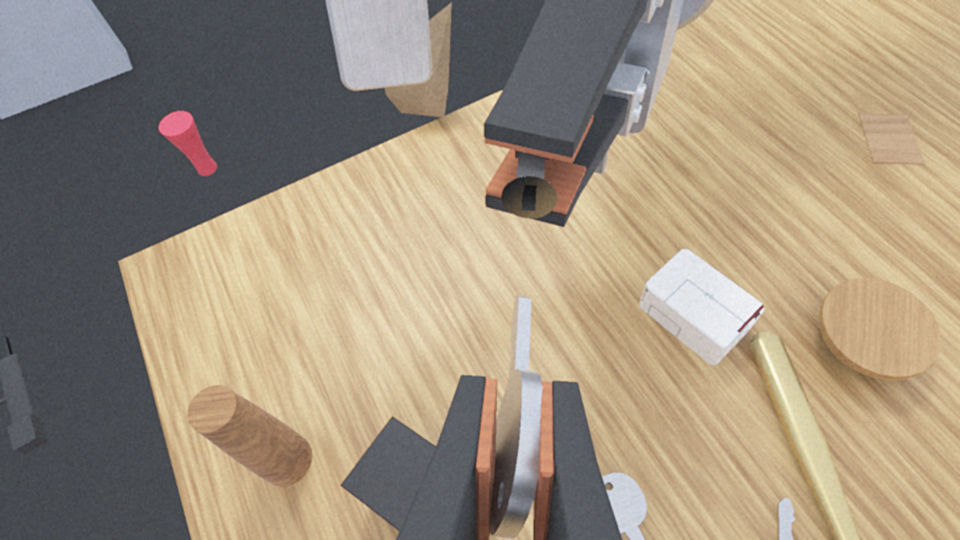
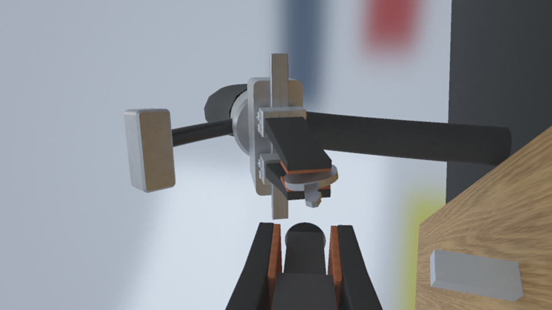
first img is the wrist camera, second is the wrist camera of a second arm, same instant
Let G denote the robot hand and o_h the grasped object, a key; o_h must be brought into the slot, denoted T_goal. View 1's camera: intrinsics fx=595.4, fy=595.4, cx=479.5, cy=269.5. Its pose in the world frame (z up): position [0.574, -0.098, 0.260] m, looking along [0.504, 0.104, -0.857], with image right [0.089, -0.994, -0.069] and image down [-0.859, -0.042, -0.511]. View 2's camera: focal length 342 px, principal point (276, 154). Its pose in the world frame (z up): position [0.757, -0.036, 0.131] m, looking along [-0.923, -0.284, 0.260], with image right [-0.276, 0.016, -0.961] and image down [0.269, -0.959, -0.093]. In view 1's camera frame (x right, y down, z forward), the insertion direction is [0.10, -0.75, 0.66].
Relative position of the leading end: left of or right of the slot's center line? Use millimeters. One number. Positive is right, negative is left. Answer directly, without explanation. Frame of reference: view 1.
-0.1
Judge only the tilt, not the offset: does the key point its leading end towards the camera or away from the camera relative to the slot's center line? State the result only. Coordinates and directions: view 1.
Away
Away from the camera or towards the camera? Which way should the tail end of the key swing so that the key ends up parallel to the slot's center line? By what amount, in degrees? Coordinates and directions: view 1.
Away, 2°
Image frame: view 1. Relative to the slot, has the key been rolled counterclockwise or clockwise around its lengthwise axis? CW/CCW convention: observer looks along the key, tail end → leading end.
Clockwise
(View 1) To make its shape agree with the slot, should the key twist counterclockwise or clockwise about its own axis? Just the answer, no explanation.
Counterclockwise
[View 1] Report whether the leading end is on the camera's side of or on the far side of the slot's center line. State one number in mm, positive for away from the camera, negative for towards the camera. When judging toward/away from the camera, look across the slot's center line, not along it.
3.6
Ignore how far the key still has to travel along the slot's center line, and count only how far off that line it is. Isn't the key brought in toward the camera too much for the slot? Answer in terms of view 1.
No
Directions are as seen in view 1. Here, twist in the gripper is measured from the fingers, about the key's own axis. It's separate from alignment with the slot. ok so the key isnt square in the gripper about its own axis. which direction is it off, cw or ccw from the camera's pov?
cw
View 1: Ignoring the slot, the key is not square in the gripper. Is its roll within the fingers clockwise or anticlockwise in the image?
Clockwise
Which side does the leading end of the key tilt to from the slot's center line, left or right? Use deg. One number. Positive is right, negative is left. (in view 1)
-1
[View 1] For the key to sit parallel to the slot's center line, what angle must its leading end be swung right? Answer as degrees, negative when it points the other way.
1
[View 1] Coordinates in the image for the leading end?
(521, 298)
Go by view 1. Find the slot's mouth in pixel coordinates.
(529, 197)
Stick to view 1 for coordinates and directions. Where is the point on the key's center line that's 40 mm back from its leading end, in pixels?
(511, 483)
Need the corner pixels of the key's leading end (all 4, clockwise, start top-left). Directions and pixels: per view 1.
(516, 294), (528, 296), (526, 302), (514, 300)
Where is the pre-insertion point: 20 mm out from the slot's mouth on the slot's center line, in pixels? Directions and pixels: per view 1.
(524, 260)
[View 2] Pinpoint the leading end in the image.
(314, 204)
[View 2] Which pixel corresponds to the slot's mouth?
(305, 240)
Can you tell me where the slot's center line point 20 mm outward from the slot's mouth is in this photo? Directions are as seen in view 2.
(305, 213)
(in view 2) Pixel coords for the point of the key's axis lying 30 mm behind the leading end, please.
(311, 179)
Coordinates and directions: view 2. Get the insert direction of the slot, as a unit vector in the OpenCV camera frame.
[-0.09, 0.28, -0.96]
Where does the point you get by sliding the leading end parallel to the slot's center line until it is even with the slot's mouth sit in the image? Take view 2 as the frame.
(316, 240)
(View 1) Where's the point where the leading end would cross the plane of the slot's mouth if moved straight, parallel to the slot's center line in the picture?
(527, 209)
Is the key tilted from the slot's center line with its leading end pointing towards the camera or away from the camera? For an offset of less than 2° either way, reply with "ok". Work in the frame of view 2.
ok
